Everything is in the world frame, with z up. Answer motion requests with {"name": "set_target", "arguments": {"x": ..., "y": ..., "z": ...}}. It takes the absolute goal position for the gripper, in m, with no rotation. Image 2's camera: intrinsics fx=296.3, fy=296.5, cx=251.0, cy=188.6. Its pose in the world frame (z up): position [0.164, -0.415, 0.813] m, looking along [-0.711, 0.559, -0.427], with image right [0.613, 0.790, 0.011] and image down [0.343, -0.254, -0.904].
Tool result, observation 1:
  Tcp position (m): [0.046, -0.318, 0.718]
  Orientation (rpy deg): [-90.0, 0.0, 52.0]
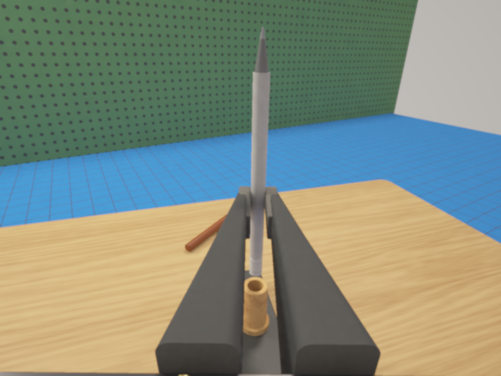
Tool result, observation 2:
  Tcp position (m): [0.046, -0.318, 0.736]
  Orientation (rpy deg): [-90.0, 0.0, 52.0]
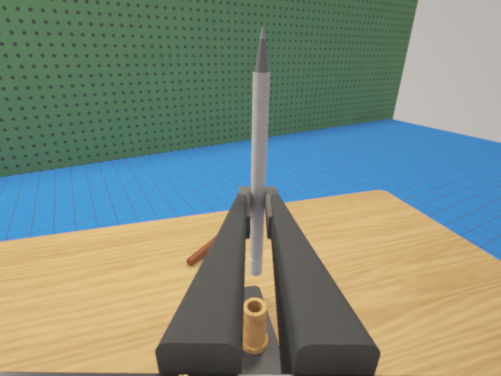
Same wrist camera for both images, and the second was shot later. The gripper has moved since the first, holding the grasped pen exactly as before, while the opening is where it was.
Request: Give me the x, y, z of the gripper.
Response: [0.046, -0.318, 0.736]
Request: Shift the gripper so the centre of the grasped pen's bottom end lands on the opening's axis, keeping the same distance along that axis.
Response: {"name": "set_target", "arguments": {"x": 0.046, "y": -0.318, "z": 0.736}}
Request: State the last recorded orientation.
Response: [-90.0, 0.0, 52.0]
